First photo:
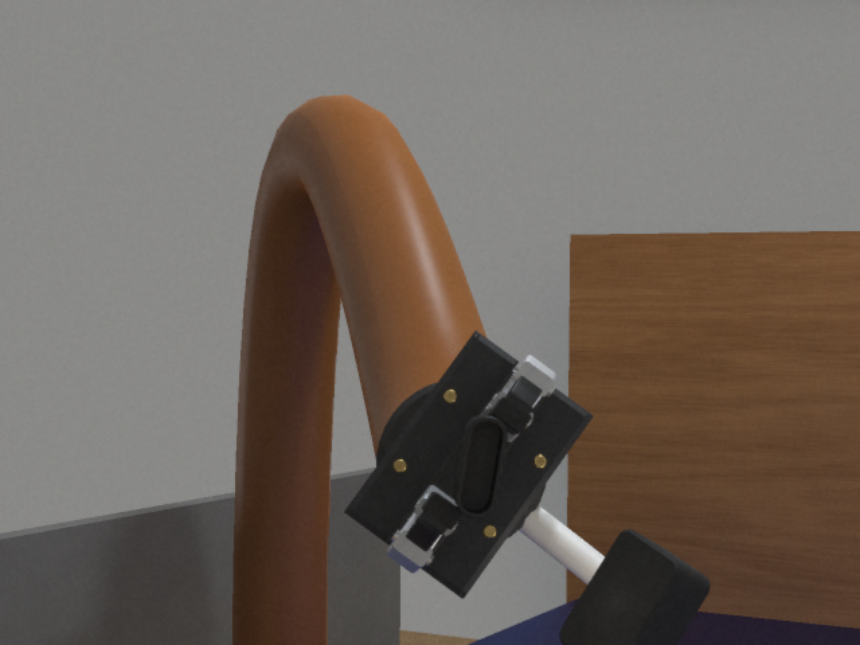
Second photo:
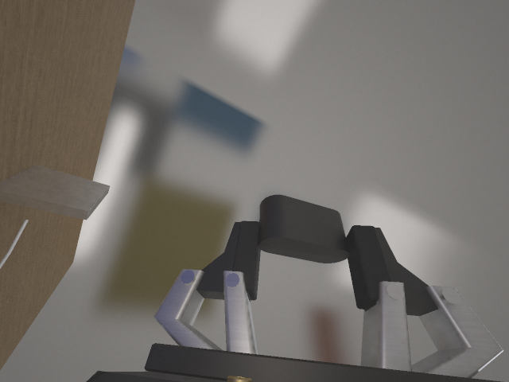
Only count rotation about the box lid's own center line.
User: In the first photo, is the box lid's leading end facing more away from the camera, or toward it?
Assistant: toward
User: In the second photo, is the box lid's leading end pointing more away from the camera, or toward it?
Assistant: away
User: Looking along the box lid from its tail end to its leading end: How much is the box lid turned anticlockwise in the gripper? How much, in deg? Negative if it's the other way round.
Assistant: -26
